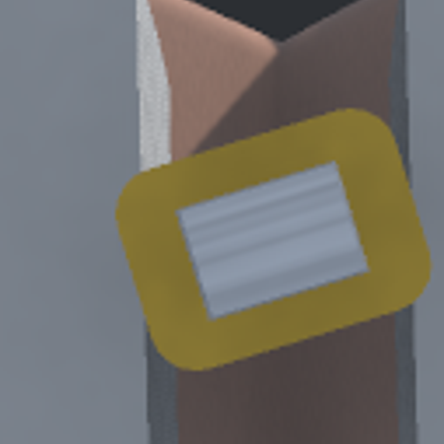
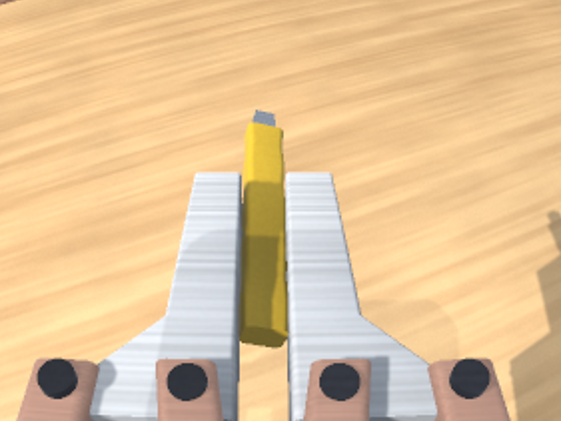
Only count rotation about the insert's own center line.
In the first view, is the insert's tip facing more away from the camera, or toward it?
toward
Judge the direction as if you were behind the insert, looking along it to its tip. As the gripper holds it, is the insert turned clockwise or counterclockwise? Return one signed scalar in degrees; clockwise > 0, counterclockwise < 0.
16
